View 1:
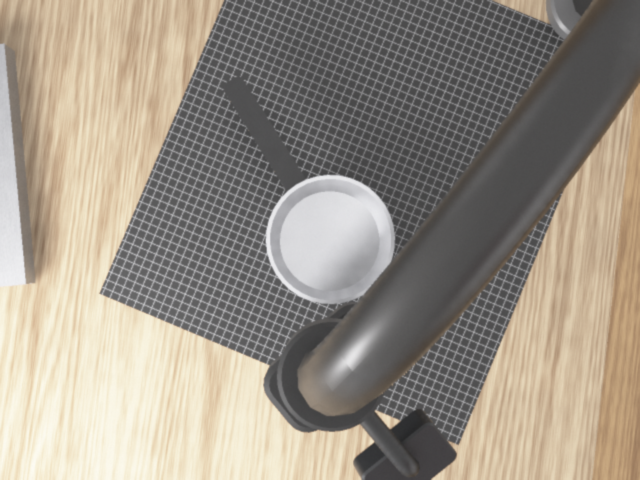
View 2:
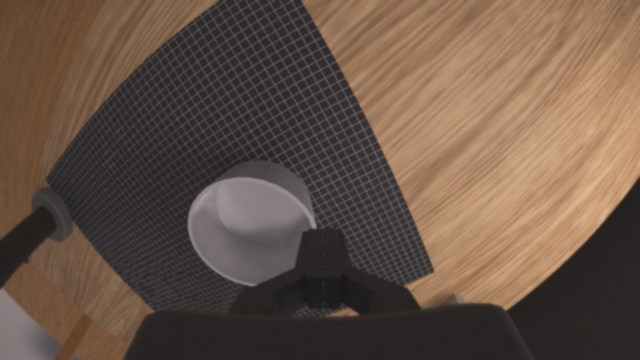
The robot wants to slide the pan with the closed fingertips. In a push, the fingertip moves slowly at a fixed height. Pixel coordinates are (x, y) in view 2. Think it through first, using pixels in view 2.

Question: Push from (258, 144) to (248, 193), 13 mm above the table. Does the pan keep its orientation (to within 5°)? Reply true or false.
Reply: Center of mass: (257, 225)
Looking along the push, its line passes 16 mm right of the center of mass.
Pushing on the right turns it counterclockwise.
Answer: false
